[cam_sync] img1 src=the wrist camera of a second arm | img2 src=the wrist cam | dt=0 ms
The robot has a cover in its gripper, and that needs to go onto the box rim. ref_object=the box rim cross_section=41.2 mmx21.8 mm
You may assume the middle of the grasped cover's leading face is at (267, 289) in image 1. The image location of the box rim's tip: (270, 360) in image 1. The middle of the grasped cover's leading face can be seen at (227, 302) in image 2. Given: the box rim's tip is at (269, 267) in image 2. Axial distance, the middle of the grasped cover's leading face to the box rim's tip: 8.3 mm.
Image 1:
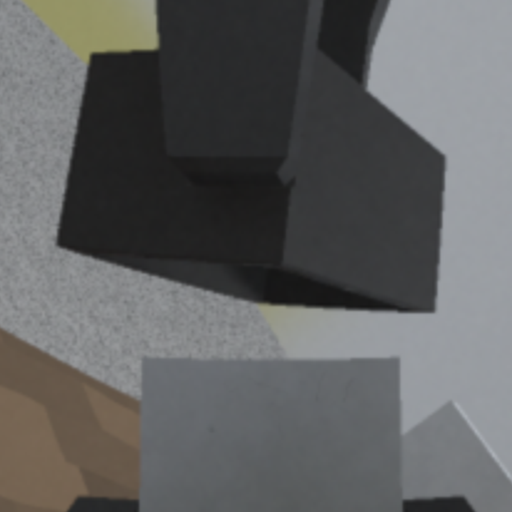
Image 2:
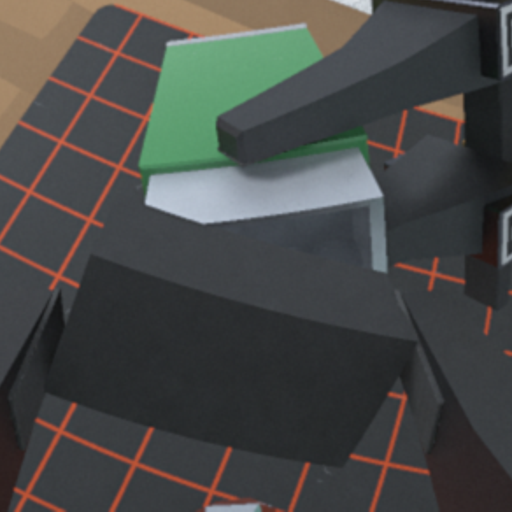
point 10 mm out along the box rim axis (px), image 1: (270, 268)
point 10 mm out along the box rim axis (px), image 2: (273, 300)
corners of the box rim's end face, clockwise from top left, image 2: (140, 229), (383, 196), (387, 294), (161, 324)
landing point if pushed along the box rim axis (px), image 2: (226, 274)
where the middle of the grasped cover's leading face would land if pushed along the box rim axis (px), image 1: (267, 360)
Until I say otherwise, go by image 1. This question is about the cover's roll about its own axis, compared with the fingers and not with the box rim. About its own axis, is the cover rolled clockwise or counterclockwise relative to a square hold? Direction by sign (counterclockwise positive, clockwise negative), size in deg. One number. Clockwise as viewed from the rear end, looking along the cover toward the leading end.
-19
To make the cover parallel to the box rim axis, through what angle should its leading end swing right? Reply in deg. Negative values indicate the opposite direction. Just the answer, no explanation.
7
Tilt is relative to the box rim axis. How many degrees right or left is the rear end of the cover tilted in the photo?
7° right.
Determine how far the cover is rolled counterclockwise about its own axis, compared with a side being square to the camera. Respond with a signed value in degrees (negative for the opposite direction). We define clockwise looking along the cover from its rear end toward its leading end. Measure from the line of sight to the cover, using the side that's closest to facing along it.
-28
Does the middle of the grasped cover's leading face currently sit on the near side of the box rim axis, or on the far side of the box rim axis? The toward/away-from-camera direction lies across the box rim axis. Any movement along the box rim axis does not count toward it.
far side
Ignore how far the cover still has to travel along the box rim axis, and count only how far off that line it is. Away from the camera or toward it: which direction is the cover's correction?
Toward the camera.
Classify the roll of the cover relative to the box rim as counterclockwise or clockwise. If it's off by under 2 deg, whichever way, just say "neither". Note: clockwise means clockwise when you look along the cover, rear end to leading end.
clockwise
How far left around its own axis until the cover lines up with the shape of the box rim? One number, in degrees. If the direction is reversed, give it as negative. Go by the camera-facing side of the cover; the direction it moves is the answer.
-27
